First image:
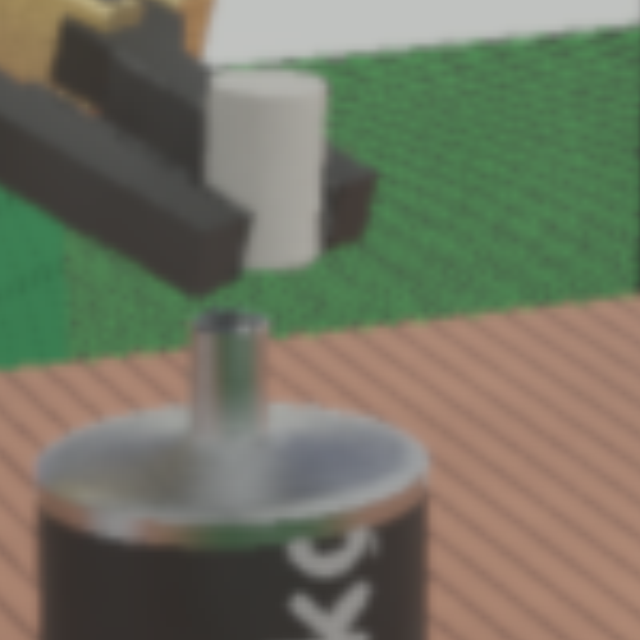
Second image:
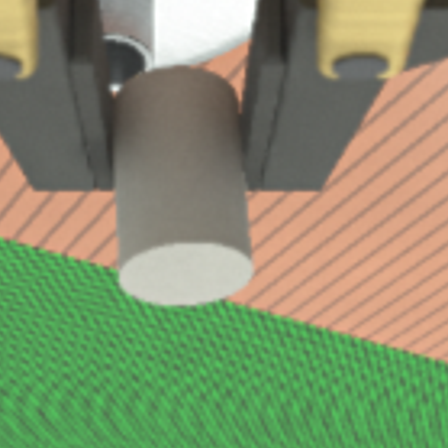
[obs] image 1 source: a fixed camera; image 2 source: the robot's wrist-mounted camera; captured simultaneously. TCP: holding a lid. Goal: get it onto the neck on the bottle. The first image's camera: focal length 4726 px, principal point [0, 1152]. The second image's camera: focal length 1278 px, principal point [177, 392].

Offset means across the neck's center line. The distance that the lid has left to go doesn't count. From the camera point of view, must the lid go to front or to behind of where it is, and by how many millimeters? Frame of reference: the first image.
To front, 6 mm
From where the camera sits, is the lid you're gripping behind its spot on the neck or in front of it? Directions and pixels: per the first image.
Behind
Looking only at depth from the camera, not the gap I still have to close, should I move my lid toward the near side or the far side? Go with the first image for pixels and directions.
Toward the near side.
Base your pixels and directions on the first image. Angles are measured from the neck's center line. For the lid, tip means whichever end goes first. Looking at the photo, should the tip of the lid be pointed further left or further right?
It should be pointed further right.
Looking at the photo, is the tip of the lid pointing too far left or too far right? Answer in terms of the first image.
It's pointing too far left.
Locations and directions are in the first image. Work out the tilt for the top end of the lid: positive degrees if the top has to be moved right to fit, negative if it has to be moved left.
-4°
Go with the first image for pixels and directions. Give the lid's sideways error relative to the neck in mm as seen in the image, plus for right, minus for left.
+4 mm
